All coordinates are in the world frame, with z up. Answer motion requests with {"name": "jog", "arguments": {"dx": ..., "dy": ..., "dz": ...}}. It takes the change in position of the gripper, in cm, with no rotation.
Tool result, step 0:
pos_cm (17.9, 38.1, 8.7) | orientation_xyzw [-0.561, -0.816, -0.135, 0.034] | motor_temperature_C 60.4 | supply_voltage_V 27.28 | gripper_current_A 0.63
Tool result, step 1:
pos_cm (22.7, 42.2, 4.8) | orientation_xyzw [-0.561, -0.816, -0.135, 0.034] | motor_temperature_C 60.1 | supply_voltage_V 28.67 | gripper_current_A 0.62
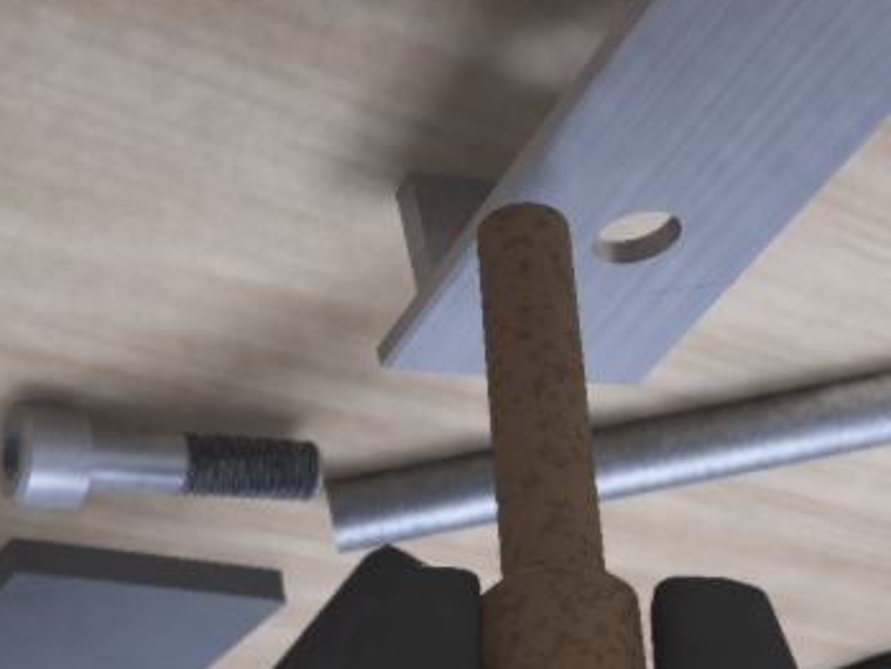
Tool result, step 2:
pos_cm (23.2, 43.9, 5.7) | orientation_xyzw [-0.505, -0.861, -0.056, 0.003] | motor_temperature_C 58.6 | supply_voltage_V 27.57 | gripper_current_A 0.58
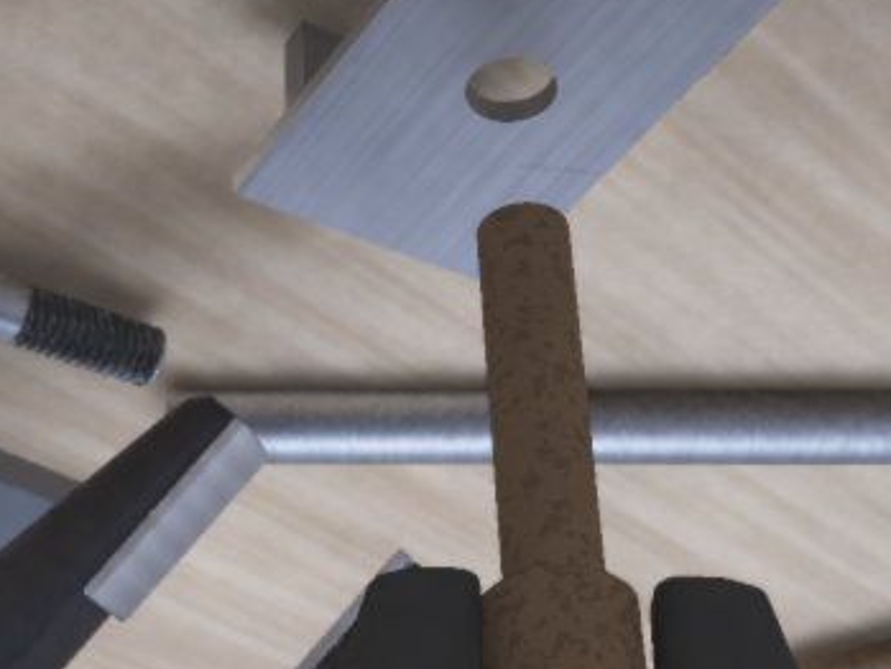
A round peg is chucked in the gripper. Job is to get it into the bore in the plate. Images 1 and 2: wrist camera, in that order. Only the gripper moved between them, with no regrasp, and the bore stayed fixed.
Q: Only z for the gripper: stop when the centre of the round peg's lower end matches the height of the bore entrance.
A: {"name": "jog", "arguments": {"dx": 0.0, "dy": 0.0, "dz": -1.3}}
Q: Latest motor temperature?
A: 58.6 C
